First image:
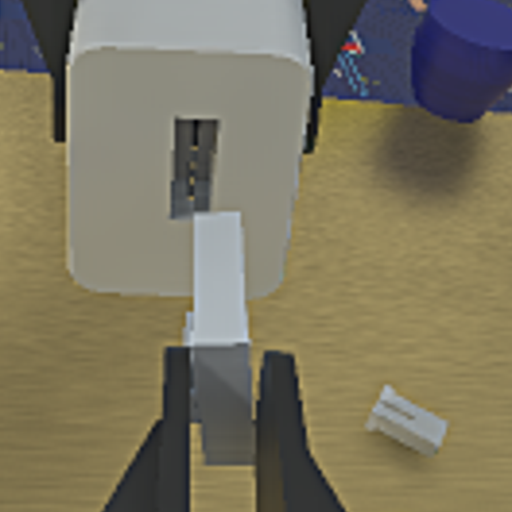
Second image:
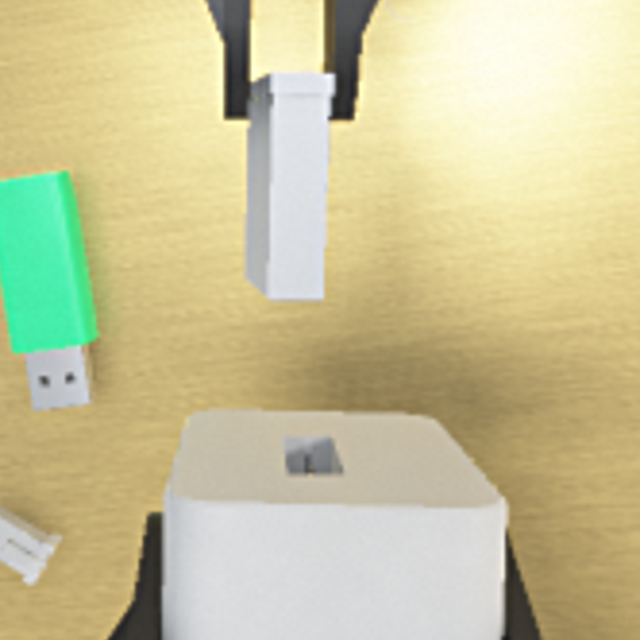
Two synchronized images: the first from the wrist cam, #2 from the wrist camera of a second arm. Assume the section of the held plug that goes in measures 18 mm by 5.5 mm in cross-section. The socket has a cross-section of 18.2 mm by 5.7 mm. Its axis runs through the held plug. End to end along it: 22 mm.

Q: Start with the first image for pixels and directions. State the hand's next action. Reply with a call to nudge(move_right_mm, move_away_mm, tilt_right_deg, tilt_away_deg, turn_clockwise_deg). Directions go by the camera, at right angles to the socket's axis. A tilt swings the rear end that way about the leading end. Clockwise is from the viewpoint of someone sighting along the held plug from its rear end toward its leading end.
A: nudge(-3.6, -0.7, 0, 2, 8)
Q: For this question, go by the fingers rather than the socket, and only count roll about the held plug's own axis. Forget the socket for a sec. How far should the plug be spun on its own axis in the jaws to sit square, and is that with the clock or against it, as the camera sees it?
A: 7.8 degrees with the clock
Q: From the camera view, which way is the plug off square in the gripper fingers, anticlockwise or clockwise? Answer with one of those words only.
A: anticlockwise
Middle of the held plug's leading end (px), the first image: [221, 266]
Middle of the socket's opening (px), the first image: [193, 171]
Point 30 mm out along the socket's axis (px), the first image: [191, 342]
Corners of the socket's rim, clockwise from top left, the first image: [175, 118], [219, 120], [210, 222], [169, 220]
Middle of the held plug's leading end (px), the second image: [280, 289]
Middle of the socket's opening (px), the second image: [311, 454]
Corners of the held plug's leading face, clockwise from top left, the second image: [244, 280], [291, 280], [323, 301], [267, 301]
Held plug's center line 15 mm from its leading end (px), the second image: [284, 146]
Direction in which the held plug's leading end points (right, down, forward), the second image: [-0.02, 1.00, 0.09]
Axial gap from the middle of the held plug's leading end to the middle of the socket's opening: 17.3 mm
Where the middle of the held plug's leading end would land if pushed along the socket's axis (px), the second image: [276, 452]
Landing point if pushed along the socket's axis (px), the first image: [220, 175]
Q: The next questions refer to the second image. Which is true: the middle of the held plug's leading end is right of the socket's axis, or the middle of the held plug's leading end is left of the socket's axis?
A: Left
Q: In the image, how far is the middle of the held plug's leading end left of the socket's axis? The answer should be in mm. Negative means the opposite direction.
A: +3.7
